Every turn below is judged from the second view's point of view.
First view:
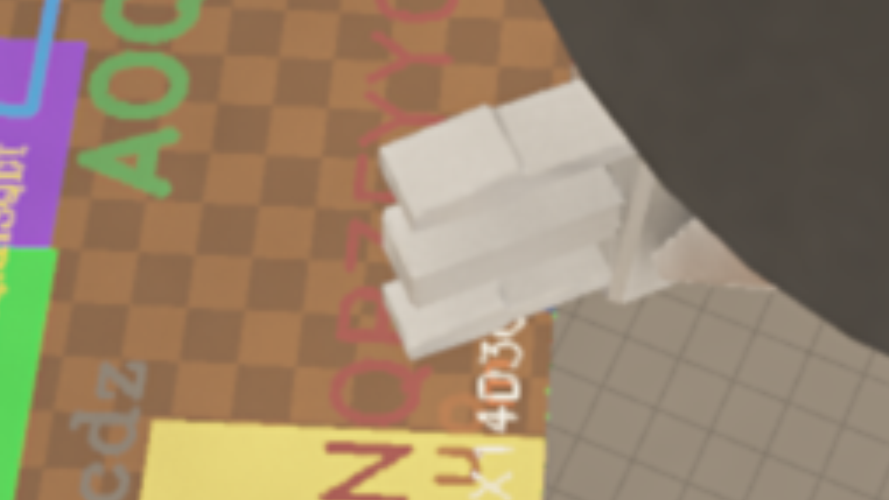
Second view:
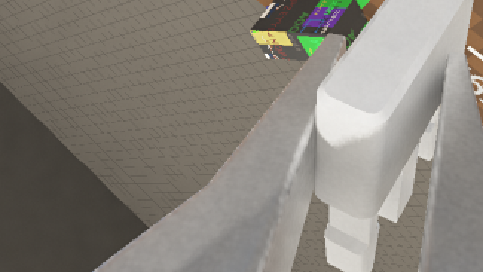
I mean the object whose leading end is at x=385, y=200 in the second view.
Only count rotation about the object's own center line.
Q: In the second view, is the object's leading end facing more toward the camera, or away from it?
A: Away

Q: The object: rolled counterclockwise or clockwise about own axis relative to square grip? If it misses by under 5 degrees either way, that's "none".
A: Clockwise
